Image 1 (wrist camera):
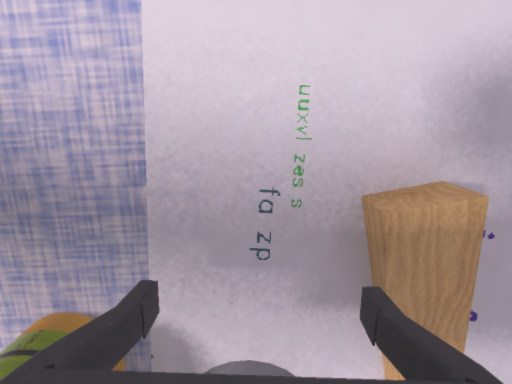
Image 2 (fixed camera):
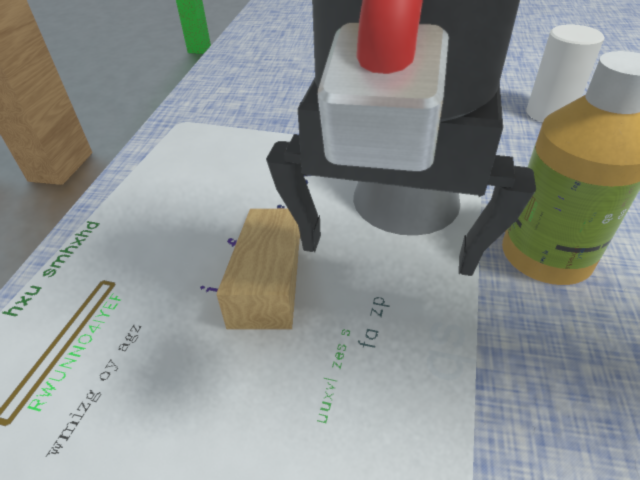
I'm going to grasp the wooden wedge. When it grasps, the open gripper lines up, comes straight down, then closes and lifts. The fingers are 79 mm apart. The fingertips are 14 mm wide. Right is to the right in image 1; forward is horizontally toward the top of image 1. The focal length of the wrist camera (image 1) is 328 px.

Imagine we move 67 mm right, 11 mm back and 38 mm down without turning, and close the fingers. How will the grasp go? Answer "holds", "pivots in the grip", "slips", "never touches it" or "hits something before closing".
holds

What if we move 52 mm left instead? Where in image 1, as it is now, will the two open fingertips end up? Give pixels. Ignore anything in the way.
[29, 295] and [228, 300]
